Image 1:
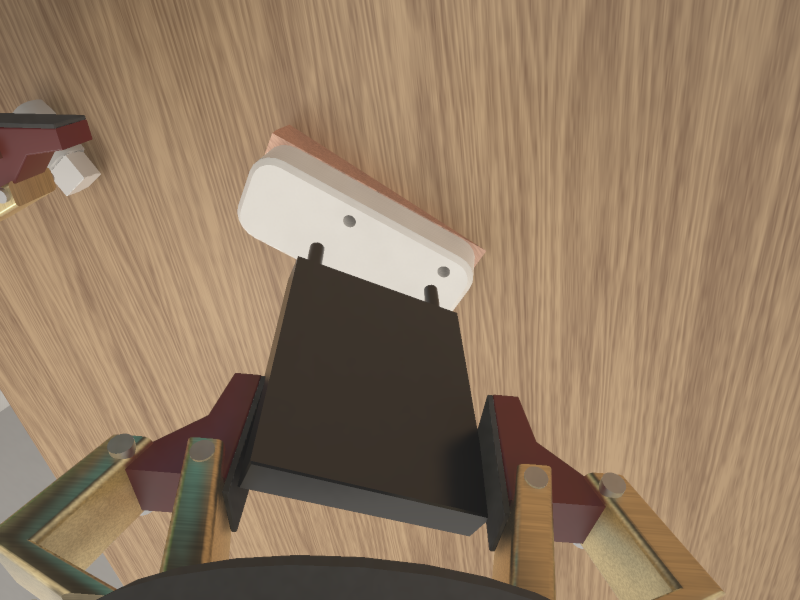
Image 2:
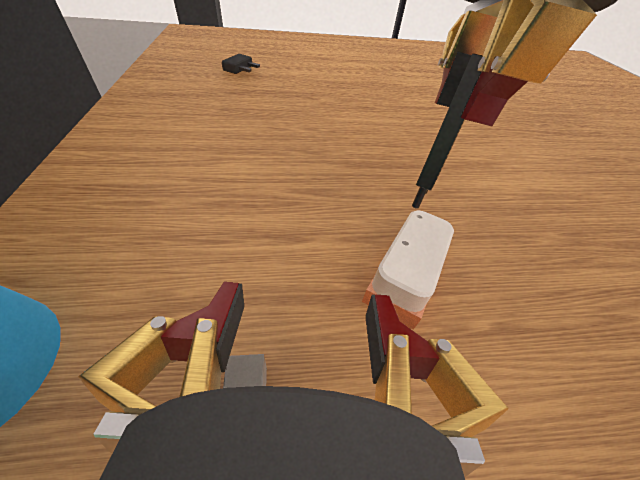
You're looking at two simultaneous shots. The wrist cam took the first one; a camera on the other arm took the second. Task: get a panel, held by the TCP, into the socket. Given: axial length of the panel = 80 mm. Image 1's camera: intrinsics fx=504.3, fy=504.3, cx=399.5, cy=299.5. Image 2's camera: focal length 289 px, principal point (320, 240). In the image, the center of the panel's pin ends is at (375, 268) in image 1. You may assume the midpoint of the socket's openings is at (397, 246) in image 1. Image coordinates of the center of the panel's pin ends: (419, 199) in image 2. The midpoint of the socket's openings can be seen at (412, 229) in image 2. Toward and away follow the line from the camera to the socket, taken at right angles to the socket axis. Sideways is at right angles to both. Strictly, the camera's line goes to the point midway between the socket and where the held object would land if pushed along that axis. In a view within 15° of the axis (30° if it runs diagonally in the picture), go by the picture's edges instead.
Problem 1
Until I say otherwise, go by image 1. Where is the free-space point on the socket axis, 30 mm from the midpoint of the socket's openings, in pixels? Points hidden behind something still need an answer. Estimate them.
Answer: (381, 290)
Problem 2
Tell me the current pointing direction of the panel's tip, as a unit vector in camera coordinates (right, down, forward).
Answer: [-0.02, -0.63, 0.77]
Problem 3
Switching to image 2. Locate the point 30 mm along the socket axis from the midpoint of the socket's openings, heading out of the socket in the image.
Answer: (429, 194)
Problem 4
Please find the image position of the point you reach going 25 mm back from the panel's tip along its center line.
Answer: (435, 163)
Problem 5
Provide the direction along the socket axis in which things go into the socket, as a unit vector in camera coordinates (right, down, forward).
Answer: [-0.16, 0.75, 0.65]
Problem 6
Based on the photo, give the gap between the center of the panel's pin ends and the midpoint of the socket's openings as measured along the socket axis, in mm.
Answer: 26.5
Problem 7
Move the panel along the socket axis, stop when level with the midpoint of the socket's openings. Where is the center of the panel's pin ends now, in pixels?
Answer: (405, 229)
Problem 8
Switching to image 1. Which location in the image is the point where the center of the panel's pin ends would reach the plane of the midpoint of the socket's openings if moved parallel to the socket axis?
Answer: (390, 232)
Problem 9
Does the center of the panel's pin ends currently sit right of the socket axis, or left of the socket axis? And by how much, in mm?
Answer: 4.2 mm left
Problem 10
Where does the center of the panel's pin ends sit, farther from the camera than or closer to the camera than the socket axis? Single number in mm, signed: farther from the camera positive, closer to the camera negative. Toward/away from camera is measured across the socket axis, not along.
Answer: -4.8
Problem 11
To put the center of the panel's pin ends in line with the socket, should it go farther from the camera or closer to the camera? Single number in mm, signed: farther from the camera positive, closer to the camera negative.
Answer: 4.8
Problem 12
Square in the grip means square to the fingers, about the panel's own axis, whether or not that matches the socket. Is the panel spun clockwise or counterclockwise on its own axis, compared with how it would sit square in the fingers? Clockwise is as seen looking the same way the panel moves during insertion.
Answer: clockwise
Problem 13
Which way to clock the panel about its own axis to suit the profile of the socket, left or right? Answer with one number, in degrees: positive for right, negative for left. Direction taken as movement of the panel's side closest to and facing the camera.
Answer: 1.2
